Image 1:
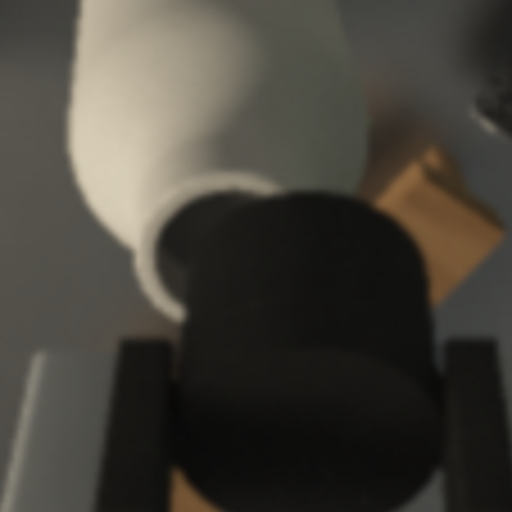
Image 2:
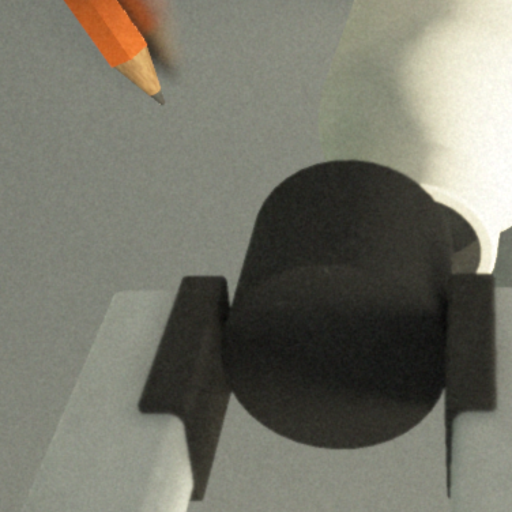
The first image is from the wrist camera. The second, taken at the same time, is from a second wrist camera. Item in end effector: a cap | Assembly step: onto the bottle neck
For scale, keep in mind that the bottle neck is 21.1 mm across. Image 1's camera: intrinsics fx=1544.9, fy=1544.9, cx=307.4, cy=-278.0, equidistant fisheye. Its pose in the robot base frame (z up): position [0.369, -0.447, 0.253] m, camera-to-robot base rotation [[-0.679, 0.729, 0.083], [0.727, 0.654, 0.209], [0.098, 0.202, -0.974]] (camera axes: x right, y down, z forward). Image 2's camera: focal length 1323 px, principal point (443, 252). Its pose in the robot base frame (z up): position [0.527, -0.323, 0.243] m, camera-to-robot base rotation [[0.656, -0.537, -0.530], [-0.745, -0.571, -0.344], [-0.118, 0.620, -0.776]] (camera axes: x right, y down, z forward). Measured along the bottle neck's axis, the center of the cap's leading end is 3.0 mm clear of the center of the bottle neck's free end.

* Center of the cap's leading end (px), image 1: (307, 284)
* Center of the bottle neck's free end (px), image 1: (231, 256)
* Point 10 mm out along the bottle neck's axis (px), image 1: (237, 305)
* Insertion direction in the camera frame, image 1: [-0.10, -0.20, 0.97]
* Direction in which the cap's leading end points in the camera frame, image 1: [0.00, -0.32, 0.95]
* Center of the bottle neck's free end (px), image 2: (417, 249)
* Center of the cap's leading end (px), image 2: (352, 247)
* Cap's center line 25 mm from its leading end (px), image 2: (335, 359)
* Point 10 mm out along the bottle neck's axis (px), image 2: (406, 297)
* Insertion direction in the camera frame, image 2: [0.12, -0.62, 0.78]
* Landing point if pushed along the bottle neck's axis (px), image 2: (356, 233)
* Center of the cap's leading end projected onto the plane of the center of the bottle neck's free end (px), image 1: (305, 269)

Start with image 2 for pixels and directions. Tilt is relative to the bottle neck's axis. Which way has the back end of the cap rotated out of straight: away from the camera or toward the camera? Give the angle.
Toward the camera, 8°

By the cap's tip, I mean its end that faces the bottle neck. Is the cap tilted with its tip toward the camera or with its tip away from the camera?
It's tilted 8° with its tip away from the camera.

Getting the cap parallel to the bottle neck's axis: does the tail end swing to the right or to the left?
Left

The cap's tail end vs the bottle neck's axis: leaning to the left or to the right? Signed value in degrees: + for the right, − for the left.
4

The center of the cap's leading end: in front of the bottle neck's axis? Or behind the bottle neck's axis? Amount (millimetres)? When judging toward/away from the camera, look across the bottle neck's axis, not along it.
In front, 0.2 mm
